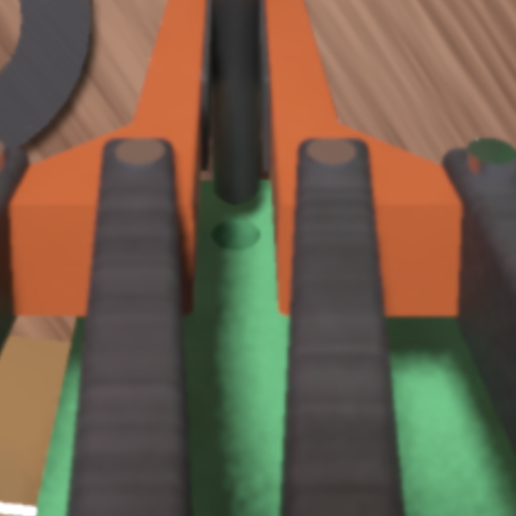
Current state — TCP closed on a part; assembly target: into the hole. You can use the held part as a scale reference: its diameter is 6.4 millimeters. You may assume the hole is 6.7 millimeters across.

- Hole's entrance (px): [235, 234]
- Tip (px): [235, 194]
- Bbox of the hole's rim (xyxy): [211, 219, 259, 250]
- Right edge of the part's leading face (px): [251, 194]
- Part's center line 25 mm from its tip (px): [235, 25]
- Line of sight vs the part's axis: 57 degrees
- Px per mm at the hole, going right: 7.3
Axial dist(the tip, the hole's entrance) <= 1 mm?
No
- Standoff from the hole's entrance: 5.0 mm
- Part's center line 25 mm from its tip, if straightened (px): [235, 25]
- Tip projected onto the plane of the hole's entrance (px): [235, 227]
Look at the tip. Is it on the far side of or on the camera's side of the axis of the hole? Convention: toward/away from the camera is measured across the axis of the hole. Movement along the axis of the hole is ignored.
Far side
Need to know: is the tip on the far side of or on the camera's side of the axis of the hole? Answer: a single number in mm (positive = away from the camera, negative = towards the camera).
1.6
